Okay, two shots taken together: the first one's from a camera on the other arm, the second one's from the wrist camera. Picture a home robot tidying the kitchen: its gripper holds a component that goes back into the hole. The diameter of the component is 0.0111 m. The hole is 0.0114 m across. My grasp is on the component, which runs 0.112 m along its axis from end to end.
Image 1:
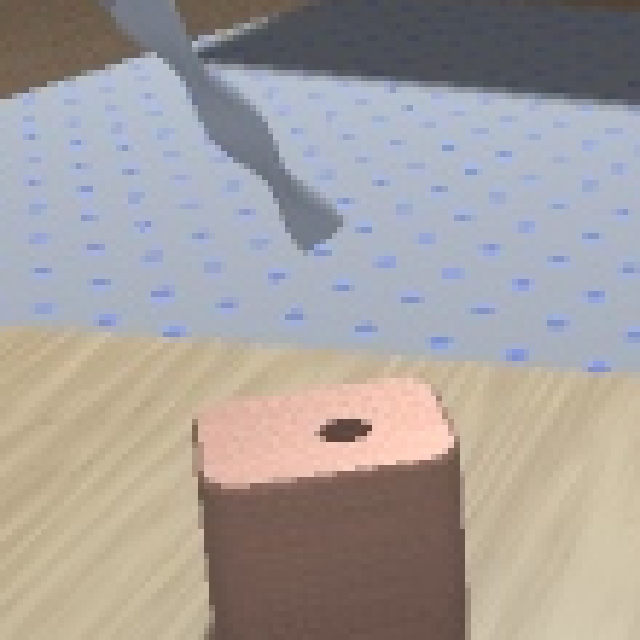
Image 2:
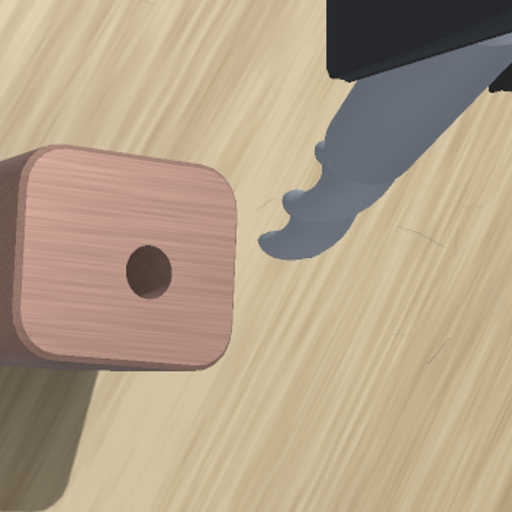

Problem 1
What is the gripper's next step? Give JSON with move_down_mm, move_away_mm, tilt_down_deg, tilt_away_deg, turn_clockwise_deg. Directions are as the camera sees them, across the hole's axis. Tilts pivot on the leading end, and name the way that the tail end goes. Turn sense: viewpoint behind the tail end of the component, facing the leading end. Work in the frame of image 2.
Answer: {"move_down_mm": 1.8, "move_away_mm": 0.4, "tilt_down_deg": 10, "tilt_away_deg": 31, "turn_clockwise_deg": 0}
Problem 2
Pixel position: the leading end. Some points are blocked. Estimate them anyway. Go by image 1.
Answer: (324, 237)
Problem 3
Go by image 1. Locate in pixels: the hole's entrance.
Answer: (344, 430)
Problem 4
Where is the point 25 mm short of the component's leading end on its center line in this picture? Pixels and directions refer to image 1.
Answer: (248, 141)
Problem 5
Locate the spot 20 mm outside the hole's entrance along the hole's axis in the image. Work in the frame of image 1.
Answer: (337, 343)
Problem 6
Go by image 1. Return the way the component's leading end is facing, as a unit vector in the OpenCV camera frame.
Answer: [0.55, 0.76, 0.33]
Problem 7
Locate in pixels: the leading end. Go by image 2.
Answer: (290, 244)
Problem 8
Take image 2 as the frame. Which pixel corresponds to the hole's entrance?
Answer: (149, 272)
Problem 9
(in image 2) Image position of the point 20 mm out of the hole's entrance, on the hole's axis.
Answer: (210, 264)
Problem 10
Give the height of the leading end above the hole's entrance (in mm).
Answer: 42.7
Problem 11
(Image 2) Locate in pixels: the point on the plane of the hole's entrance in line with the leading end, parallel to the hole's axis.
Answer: (146, 263)
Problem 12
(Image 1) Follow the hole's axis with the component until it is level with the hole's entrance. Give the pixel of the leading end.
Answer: (340, 427)
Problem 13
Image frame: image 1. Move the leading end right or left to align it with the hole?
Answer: right
